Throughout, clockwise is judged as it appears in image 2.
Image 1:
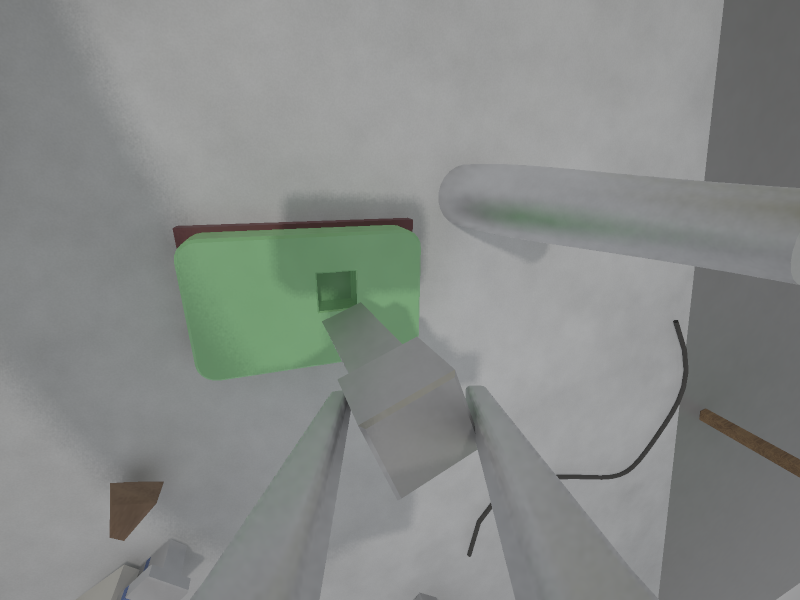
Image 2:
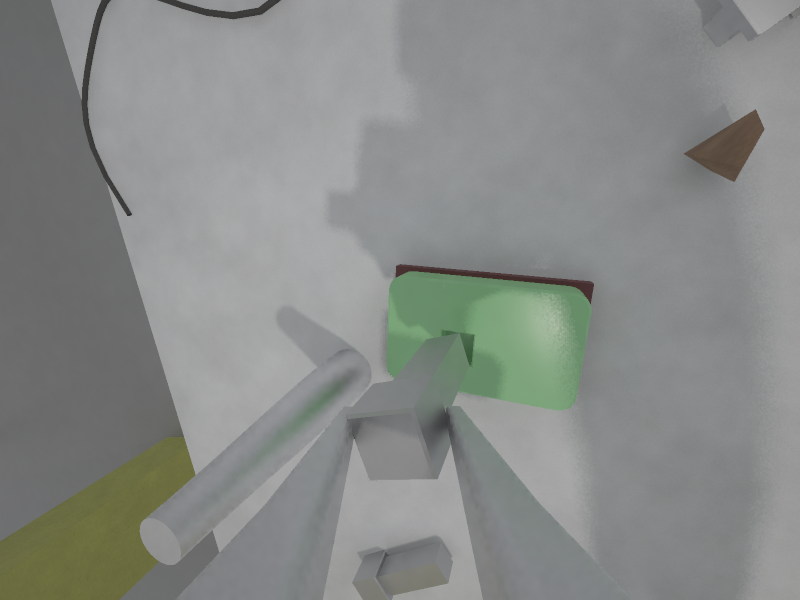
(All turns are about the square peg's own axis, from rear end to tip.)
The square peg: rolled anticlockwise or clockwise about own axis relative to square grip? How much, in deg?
Anticlockwise, 19°
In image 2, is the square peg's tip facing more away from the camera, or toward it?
Away
